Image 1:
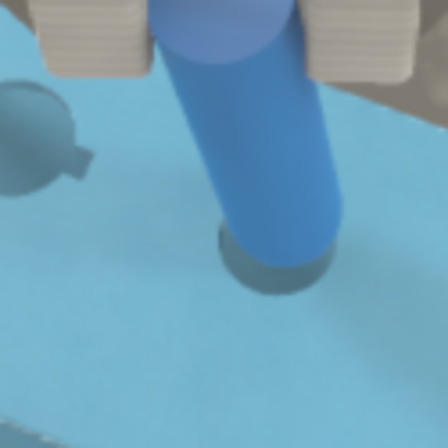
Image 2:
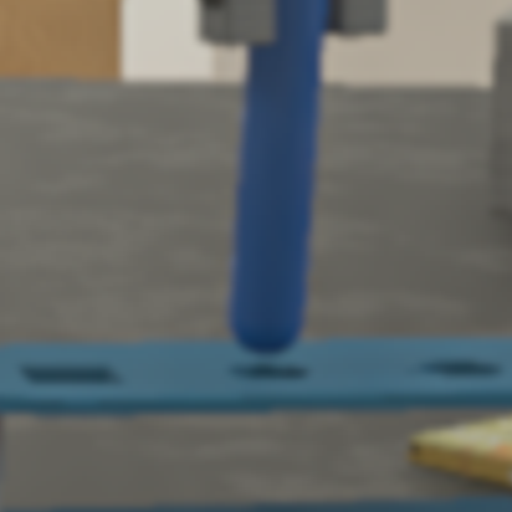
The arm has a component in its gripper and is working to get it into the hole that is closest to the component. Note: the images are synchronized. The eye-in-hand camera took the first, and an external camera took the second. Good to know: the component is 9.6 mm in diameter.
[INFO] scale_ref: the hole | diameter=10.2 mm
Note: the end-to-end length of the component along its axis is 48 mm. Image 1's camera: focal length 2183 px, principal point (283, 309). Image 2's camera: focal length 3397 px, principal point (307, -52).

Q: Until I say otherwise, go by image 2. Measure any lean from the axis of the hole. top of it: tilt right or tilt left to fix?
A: left

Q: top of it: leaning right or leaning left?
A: right

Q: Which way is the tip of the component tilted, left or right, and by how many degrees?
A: Left, 2 degrees

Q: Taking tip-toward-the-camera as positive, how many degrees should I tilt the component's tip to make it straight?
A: -2 degrees

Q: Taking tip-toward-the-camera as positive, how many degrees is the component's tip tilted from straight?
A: 2 degrees

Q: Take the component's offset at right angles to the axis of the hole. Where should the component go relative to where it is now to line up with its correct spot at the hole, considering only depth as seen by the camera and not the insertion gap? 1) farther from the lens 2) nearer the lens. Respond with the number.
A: 1

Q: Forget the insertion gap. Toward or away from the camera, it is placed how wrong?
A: Too much toward the camera

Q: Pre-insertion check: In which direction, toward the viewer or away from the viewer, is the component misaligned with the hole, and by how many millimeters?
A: Toward the viewer, 1.0 mm

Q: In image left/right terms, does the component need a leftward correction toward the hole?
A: No

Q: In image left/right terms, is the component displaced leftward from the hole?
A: Yes

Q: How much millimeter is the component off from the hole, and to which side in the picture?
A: 0.7 mm to the left
